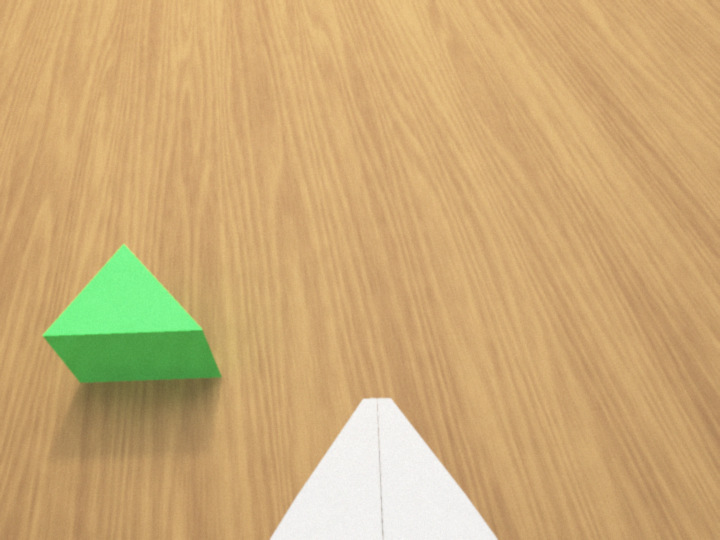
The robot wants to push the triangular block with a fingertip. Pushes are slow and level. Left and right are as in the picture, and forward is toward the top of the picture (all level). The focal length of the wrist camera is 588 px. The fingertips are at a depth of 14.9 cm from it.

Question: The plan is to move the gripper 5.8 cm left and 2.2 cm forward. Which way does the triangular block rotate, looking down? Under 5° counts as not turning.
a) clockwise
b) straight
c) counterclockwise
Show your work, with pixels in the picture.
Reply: The push goes from [377, 406] to [167, 334].
In the picture, it goes mostly left.
The center of mass is at [137, 326].
The push's line passes through the center of mass.
Pushing left, through the center of mass, slides it with almost no turn.
Answer: b

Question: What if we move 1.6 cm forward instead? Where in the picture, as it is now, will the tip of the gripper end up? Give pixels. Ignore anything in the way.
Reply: [376, 351]

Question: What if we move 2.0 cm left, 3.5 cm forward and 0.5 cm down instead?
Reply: [308, 308]

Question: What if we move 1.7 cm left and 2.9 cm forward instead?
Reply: [315, 314]

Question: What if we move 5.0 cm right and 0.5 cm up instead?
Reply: [582, 395]
